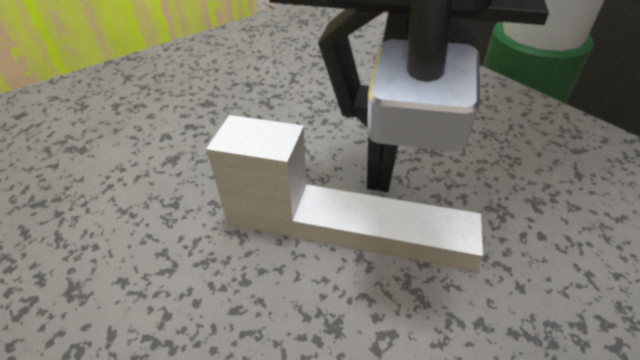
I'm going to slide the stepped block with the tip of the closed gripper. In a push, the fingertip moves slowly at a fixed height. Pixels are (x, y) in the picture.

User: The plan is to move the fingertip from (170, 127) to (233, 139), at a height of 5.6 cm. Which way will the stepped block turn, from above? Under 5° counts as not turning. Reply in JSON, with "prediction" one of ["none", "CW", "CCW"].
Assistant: {"prediction": "none"}
